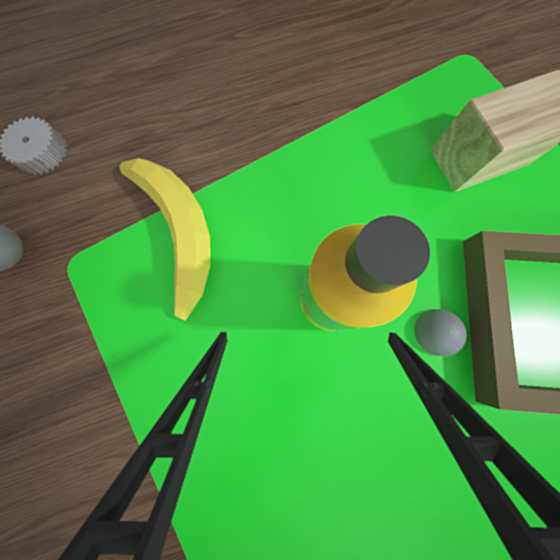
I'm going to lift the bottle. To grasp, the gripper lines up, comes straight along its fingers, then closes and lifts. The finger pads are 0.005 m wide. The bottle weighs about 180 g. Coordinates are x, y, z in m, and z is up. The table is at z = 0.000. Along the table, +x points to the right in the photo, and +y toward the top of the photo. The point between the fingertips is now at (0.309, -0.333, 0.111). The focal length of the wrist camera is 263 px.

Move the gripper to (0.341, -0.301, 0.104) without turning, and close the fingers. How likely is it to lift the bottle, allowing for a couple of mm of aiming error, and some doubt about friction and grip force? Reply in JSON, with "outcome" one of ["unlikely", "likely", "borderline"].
{"outcome": "likely"}

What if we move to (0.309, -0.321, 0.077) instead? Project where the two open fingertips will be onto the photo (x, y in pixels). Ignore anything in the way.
(241, 316) and (362, 316)

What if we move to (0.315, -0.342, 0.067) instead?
(253, 352) and (371, 353)
